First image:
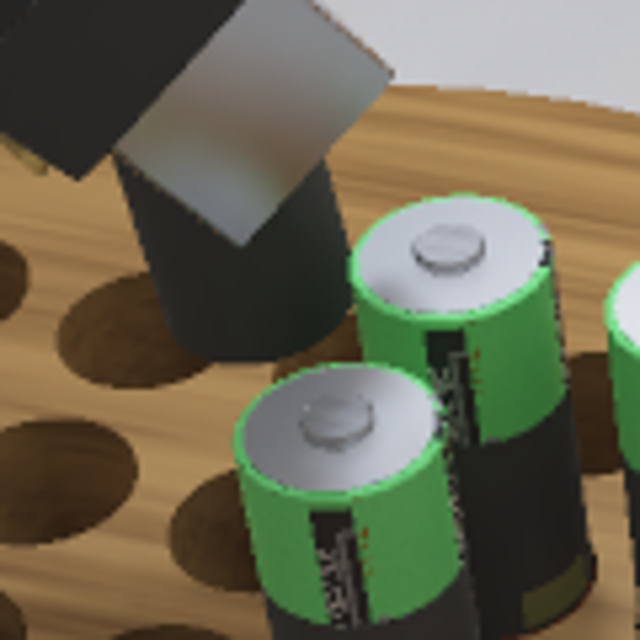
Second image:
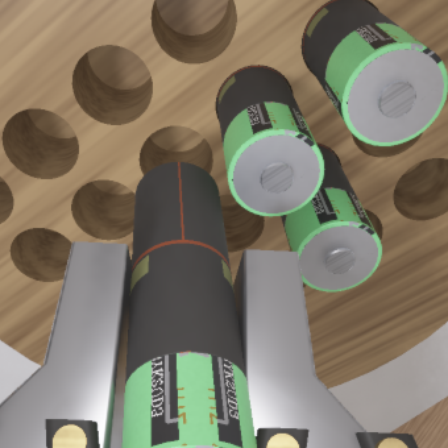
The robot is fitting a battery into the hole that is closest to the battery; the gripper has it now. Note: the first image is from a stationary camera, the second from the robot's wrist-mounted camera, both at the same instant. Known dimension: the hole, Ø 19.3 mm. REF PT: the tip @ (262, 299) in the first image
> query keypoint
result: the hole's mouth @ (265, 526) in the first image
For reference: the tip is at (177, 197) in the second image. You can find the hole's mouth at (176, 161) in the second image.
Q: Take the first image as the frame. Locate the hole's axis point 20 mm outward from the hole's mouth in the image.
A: (233, 366)

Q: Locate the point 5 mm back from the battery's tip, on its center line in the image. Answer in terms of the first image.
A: (250, 259)

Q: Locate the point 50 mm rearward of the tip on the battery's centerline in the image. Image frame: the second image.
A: (186, 388)

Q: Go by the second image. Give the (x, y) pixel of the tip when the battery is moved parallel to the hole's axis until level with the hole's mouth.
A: (177, 147)

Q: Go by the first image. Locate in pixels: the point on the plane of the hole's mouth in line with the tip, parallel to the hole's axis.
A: (303, 513)

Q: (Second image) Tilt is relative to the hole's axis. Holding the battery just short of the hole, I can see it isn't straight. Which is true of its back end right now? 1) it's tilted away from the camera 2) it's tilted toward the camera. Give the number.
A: 1

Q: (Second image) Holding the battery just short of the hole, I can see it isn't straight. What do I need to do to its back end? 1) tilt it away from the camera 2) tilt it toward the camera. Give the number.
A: 2

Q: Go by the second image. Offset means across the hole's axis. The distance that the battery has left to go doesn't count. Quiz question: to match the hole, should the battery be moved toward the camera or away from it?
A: Away from it

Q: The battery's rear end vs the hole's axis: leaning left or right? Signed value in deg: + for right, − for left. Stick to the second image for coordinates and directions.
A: 2

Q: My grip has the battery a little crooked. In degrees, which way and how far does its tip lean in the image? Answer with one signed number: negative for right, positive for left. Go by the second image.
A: 2°
